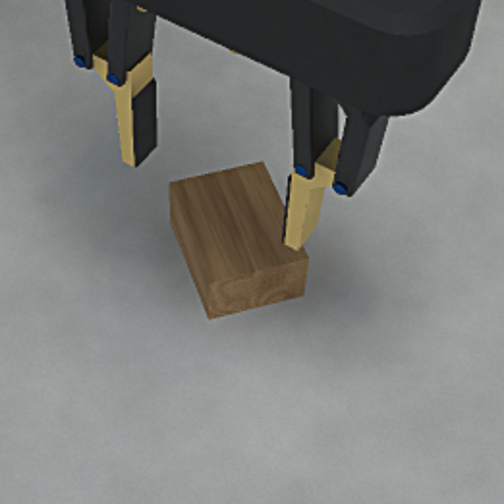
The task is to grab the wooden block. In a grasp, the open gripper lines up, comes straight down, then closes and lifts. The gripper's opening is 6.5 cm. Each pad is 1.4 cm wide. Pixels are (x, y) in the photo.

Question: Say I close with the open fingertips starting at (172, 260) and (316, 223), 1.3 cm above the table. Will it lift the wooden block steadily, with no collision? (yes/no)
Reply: yes
